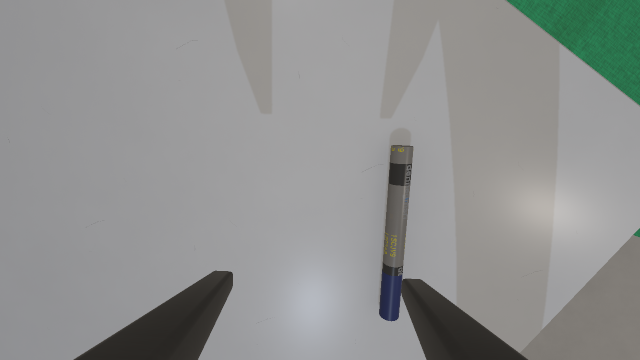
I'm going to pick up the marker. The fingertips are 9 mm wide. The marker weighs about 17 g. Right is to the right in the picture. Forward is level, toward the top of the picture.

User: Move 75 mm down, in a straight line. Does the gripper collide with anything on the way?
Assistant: No
